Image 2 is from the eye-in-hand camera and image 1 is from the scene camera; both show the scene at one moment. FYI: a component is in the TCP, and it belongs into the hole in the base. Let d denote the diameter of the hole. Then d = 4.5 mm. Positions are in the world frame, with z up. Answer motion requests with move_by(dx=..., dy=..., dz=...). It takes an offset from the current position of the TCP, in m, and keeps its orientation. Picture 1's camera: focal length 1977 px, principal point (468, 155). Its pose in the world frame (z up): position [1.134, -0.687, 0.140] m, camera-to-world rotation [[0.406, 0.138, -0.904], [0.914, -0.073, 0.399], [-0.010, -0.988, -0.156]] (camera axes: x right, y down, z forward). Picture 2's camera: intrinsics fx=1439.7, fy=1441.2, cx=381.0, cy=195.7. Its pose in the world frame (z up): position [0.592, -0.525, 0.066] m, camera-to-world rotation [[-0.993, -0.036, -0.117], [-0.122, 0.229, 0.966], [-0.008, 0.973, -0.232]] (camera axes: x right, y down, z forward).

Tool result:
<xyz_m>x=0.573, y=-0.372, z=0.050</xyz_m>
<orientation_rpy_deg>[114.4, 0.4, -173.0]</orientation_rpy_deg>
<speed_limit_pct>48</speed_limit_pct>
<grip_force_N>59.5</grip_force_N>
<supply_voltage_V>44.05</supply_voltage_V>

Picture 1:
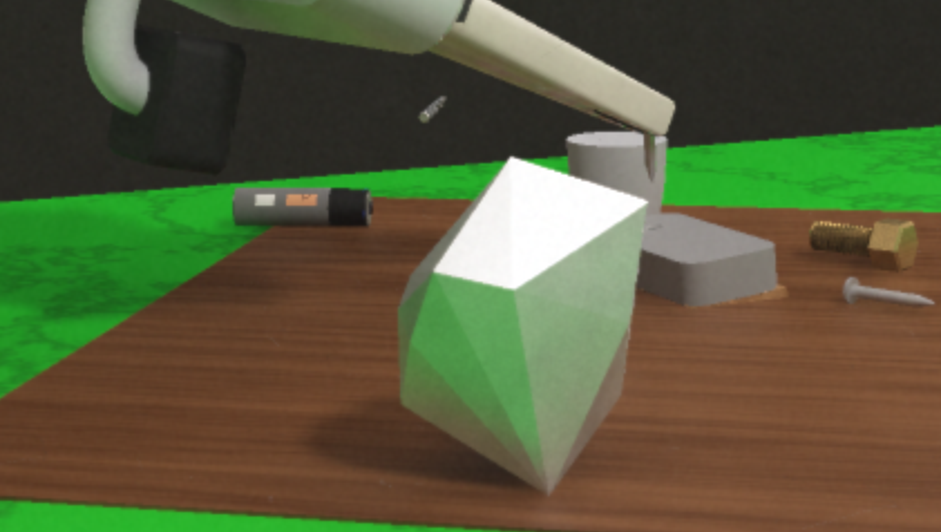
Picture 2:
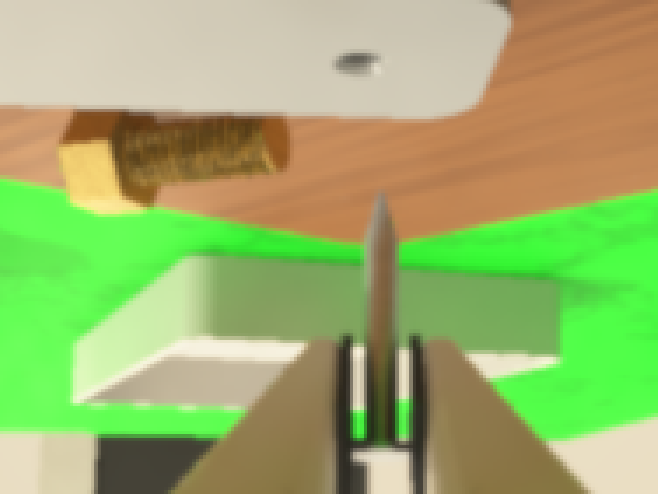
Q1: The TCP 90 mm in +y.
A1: move_by(dx=0.000, dy=0.090, dz=0.000)
